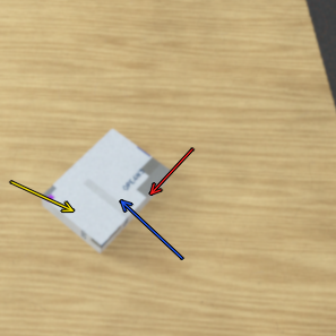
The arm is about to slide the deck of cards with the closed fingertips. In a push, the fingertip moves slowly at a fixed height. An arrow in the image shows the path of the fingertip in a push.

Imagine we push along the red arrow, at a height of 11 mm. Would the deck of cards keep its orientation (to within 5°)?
No
